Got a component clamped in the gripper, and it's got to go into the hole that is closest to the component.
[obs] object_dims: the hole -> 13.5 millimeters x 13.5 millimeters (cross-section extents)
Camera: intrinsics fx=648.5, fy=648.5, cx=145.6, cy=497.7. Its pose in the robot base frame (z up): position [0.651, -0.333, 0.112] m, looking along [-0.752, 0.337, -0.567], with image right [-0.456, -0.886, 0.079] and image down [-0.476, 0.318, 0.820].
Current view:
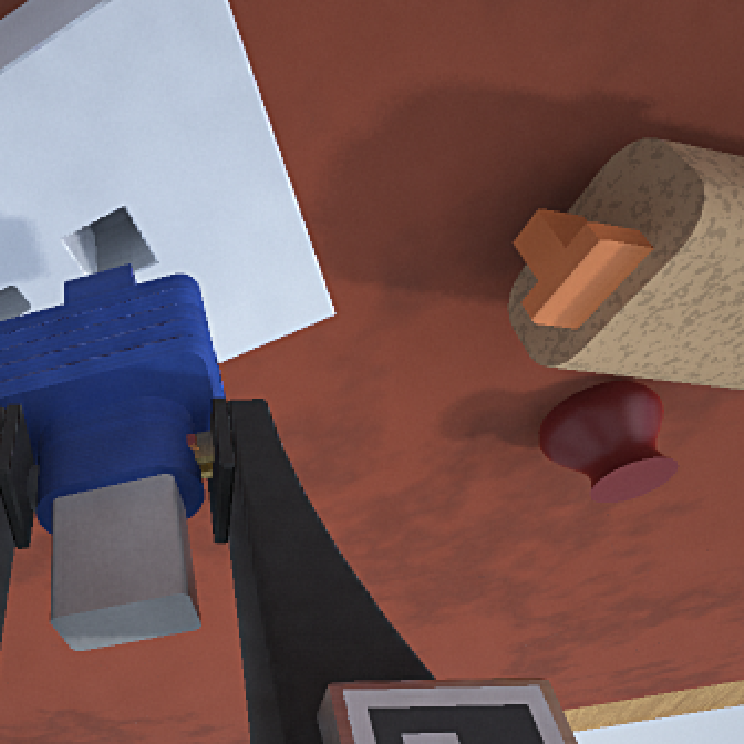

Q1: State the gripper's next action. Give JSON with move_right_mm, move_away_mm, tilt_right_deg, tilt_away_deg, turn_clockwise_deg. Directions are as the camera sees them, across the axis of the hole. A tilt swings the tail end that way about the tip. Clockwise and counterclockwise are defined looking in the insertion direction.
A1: {"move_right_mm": 1.3, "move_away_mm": -2.6, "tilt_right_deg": 0, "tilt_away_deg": 3, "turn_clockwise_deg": -13}
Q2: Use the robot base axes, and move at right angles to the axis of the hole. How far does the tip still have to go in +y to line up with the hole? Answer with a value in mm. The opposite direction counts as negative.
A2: -2.3
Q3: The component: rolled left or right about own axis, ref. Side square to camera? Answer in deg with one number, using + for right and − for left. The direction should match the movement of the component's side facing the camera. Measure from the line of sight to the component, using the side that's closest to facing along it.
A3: -14.2
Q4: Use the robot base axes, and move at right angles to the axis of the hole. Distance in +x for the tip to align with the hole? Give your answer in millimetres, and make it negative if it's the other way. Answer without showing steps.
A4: 1.8
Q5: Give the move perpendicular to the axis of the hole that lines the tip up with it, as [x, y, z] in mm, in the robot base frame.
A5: [1.8, -2.3, 0.0]
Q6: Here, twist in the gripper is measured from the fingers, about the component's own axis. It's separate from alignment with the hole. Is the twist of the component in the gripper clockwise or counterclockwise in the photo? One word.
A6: counterclockwise
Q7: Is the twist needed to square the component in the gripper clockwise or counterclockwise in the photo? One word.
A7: clockwise
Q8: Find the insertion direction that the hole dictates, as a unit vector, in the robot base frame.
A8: [0.00, 0.00, -1.00]
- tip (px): (107, 299)
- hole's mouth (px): (110, 251)
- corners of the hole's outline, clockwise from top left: (62, 240), (124, 207), (156, 261), (98, 290)
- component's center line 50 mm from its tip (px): (120, 509)
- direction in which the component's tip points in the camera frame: [-0.07, -0.78, 0.62]
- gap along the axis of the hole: 11.2 mm
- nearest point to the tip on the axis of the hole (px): (113, 287)
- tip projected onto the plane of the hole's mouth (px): (104, 263)
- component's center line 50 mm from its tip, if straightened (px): (123, 521)
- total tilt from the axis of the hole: 3.4°
